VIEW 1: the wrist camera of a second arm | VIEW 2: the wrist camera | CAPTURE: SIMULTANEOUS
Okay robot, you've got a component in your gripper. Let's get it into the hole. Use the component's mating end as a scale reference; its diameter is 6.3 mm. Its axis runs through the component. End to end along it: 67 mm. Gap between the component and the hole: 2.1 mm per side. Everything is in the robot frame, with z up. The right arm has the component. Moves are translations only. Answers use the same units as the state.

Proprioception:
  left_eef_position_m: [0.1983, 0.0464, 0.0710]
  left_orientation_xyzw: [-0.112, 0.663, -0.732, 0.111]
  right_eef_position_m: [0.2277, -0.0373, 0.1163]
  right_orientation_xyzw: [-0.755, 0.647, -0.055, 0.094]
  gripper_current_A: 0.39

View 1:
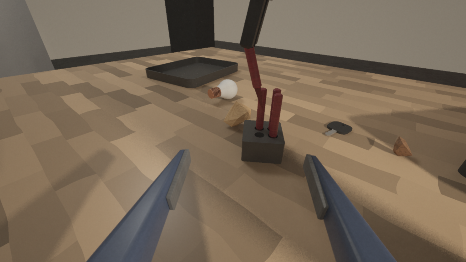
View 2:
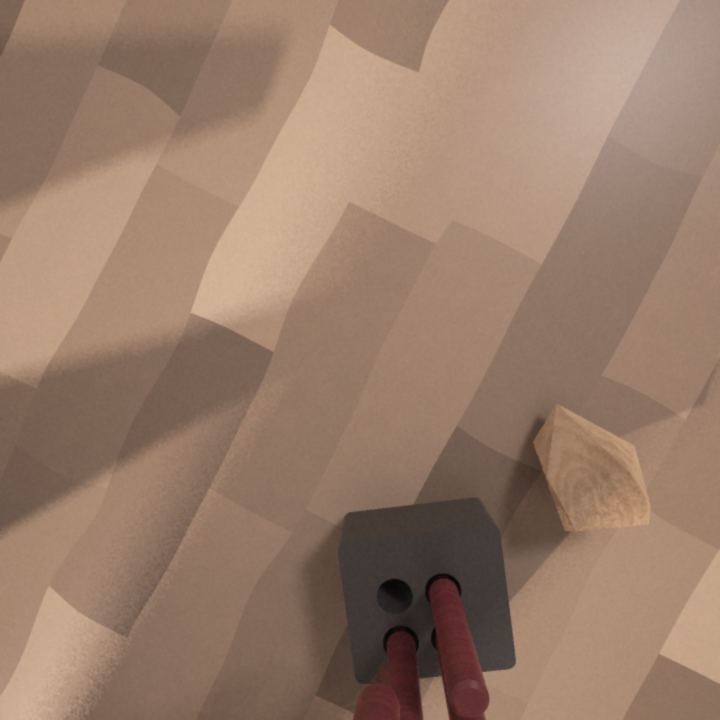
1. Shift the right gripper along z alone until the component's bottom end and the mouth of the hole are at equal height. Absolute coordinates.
[0.2277, -0.0373, 0.0839]

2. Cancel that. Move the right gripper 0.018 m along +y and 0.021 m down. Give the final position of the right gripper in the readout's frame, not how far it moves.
[0.2277, -0.0193, 0.0953]
